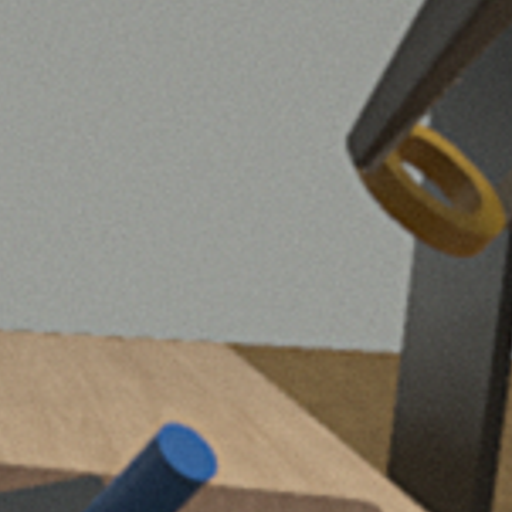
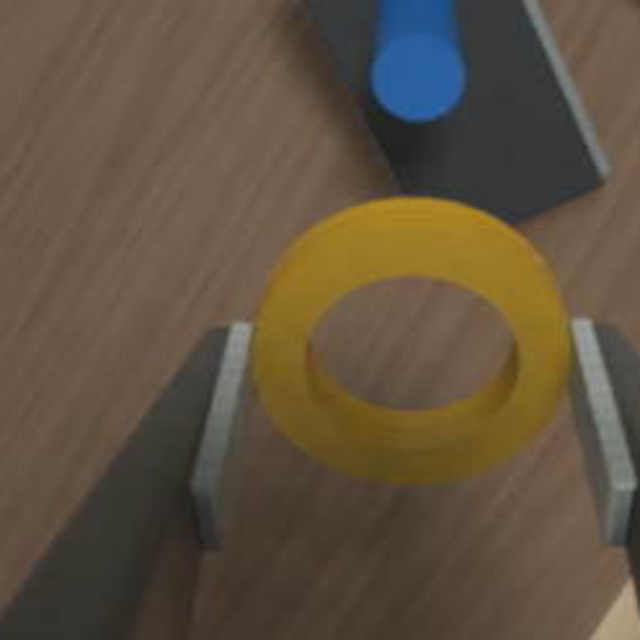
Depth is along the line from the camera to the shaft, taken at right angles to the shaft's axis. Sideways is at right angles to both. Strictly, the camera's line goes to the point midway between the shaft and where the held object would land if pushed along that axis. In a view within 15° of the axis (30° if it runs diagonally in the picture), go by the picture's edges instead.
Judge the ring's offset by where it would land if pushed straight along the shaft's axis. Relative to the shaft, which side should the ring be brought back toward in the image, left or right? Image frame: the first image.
Right

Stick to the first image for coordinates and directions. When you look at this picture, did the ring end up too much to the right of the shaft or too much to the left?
left

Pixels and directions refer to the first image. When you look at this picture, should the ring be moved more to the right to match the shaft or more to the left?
right
